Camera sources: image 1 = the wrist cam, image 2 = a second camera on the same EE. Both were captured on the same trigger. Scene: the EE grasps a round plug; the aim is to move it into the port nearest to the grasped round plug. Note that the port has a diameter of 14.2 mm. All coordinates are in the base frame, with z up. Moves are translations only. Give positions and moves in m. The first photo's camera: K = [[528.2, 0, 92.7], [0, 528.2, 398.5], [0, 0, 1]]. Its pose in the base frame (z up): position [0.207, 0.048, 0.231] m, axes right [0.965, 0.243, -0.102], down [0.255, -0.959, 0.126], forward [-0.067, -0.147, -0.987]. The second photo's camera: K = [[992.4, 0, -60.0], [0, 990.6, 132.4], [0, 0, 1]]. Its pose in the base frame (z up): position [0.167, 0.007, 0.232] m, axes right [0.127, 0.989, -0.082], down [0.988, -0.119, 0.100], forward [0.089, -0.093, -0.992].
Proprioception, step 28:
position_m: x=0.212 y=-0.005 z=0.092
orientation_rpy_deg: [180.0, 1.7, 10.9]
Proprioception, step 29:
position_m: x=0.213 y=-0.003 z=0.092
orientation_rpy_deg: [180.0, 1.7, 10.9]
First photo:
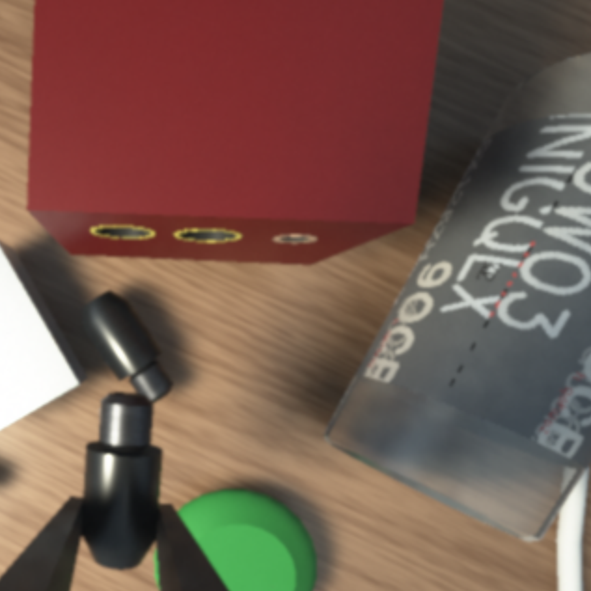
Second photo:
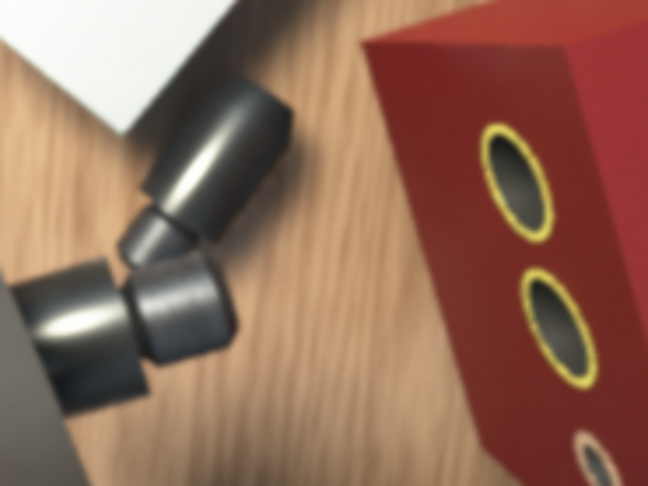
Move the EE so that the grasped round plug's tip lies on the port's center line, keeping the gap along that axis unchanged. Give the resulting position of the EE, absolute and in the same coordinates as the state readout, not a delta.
x=0.209 y=-0.004 z=0.092
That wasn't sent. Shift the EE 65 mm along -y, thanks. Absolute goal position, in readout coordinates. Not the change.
x=0.213 y=-0.068 z=0.092
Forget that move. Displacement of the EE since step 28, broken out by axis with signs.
x=0.001 y=0.002 z=0.000
